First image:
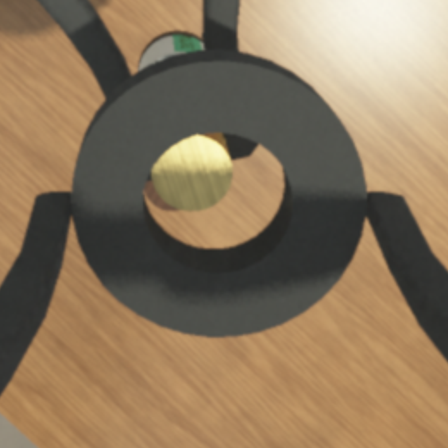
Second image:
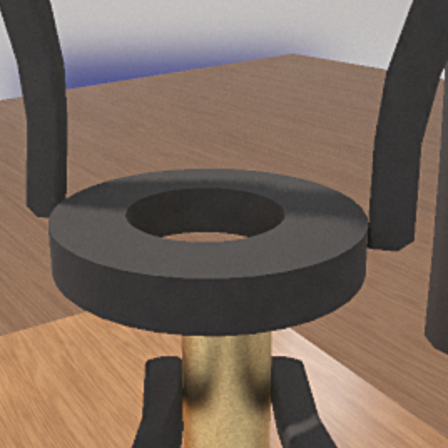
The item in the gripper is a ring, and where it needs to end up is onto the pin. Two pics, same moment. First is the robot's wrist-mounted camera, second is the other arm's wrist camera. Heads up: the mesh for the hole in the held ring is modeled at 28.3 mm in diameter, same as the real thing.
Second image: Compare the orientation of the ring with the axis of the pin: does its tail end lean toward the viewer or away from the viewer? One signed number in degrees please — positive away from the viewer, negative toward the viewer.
0

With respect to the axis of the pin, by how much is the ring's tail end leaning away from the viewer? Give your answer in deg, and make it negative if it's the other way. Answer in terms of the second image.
0

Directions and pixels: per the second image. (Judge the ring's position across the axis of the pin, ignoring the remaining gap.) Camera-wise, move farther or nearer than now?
Nearer

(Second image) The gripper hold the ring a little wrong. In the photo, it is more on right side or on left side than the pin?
Left side

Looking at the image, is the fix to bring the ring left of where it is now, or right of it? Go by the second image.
The fix is to bring it right.
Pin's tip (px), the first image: x=191, y=173
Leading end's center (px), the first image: x=213, y=183
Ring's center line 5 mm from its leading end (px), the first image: x=215, y=194
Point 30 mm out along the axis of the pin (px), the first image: x=202, y=247
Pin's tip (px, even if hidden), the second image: x=225, y=270
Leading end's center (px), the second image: x=204, y=260
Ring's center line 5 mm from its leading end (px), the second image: x=204, y=234
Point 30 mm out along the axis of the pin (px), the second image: x=225, y=105
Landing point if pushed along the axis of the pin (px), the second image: x=204, y=264
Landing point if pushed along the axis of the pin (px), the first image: x=212, y=182

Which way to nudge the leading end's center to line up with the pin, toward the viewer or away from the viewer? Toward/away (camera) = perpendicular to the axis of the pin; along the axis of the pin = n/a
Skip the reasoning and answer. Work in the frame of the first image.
Toward
